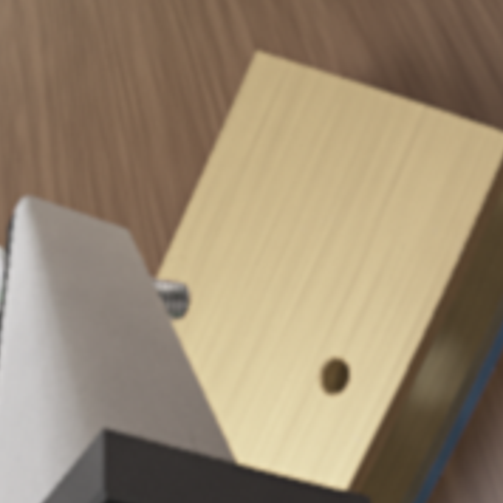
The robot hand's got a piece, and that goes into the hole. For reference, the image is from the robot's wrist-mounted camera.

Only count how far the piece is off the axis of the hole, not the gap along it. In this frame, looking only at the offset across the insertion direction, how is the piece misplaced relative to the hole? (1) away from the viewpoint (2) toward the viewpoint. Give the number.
2
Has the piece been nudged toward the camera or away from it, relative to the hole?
Toward it
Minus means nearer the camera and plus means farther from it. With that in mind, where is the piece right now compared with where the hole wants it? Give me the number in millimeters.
-3.9 mm
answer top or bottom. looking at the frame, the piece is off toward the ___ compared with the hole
top
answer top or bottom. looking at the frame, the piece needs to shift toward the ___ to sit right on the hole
bottom
